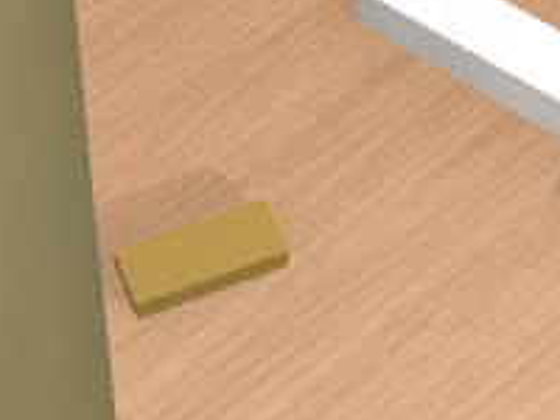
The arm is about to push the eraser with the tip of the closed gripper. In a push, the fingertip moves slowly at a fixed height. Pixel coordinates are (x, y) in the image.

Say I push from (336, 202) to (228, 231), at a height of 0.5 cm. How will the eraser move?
It slides, and turns counterclockwise by about 10° (seen from above).
